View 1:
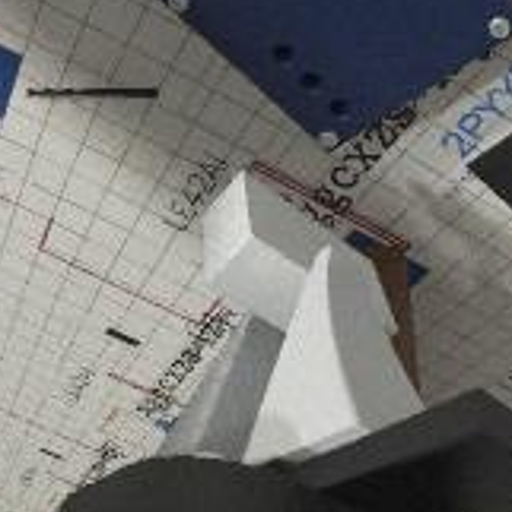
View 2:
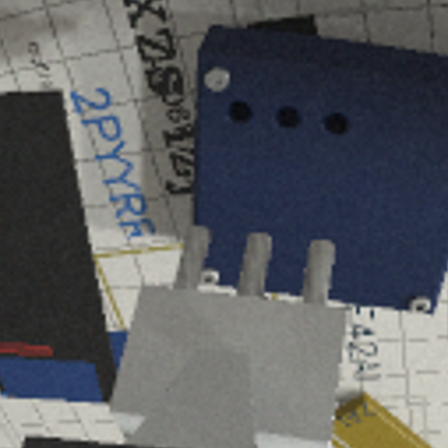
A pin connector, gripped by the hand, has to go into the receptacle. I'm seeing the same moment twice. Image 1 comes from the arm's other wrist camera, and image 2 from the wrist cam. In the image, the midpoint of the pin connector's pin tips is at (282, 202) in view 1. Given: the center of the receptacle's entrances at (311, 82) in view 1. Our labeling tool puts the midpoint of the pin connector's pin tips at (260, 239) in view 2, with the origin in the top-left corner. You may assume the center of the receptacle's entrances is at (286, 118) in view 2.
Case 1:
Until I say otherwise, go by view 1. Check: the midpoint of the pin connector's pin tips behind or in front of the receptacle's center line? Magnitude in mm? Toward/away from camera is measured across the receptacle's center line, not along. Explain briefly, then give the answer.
View 1: leading end at (282, 202), receptacle at (311, 82)
View 2: leading end at (260, 239), receptacle at (286, 118)
Let g be the gap along the axis, d the offset away from view 1's camera, and s the offset to the right in view 1
s ≈ 0.4 mm
In view 1 it looks 28.5 mm out along the axis: 0.54 g + 0.84 d = 28.5
In view 2 it looks 23.6 mm out along the axis: 0.46 g - 0.7 d + 0.54 s = 23.6
Solving: g = 51.8 mm, d = 0.6 mm
Answer: behind, 0.6 mm

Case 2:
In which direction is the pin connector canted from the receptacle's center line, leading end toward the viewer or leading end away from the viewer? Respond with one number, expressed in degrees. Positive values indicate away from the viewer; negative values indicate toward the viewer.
16

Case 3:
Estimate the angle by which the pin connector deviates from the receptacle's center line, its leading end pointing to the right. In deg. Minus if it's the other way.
-13
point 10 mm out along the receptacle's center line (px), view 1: (306, 101)
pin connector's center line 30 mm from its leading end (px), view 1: (298, 275)
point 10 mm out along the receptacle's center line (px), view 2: (283, 138)
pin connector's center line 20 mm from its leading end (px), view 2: (242, 330)
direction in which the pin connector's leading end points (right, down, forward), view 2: [0.15, -0.91, 0.38]
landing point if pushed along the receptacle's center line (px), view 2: (283, 116)
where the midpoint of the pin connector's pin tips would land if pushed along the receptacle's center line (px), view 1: (312, 85)

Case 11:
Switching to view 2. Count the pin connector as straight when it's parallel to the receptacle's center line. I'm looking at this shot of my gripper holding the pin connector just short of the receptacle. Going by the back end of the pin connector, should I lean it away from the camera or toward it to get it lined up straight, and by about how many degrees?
Toward the camera, 20°

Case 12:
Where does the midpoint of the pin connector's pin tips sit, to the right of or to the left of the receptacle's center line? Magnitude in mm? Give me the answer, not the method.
left, 0.9 mm
